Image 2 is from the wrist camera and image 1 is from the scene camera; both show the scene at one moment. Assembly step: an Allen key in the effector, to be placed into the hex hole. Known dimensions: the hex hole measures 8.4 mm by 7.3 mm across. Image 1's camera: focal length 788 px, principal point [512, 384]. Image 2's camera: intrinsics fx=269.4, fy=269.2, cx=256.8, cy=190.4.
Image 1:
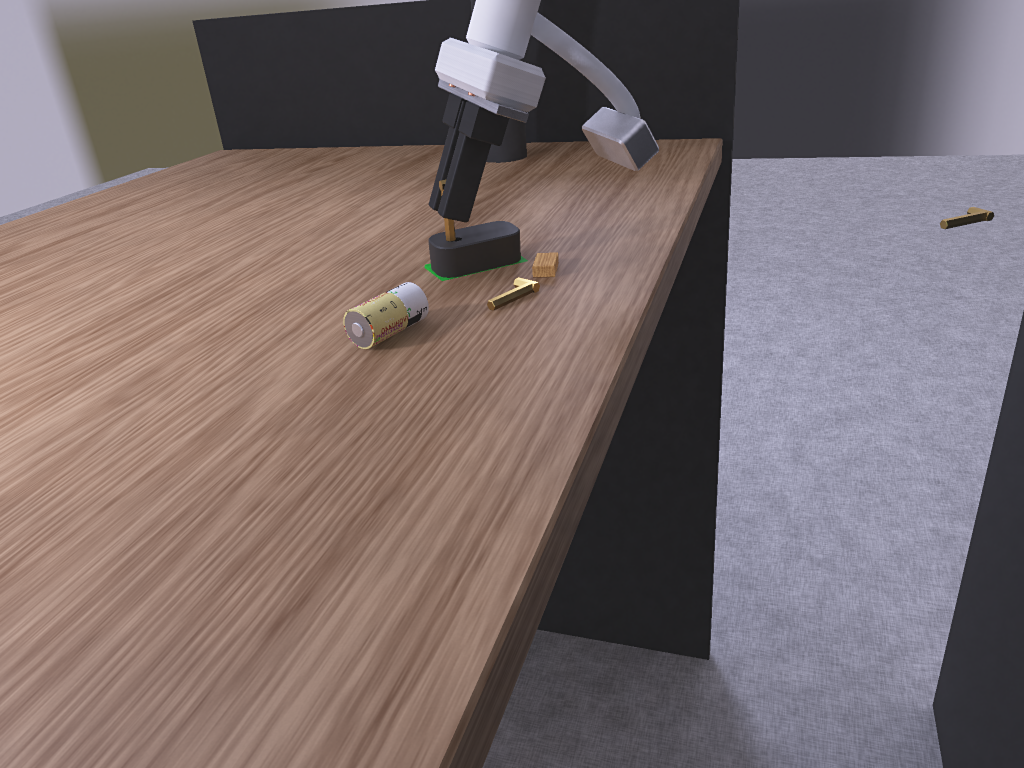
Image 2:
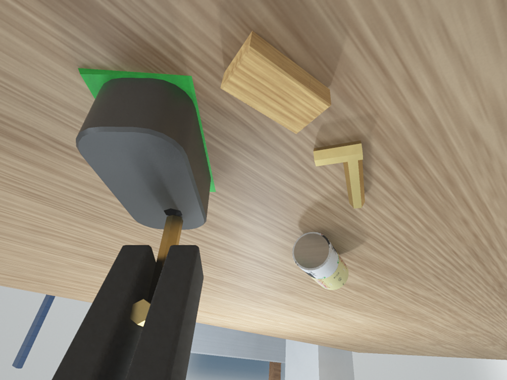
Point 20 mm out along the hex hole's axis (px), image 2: [164, 257]
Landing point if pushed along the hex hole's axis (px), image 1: [451, 240]
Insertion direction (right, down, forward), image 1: [0.05, 0.85, 0.52]
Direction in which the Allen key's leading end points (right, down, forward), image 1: [0.06, 0.86, 0.50]
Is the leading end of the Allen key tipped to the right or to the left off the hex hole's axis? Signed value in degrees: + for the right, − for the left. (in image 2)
2
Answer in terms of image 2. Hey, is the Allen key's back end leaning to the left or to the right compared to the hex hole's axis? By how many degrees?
Left, 2°
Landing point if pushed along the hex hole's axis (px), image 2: [175, 217]
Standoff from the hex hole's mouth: 0.2 mm
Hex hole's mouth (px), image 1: [456, 239]
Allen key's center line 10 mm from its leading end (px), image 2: [170, 238]
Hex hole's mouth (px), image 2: [173, 212]
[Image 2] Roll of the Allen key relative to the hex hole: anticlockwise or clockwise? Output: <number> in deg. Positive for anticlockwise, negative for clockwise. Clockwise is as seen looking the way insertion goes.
0
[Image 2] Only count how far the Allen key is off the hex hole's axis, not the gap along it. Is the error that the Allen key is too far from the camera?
Yes
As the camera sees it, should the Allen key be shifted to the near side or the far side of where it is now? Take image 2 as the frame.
the near side
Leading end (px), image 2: [175, 218]
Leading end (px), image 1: [451, 240]
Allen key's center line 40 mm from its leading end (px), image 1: [445, 186]
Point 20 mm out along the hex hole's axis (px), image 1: [454, 213]
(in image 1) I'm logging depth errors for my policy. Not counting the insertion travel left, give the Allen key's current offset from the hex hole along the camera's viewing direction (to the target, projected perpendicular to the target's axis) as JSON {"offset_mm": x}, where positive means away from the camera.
{"offset_mm": -1.5}
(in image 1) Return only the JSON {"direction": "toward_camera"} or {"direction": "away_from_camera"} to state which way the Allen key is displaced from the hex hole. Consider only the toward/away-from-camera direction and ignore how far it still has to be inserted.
{"direction": "toward_camera"}
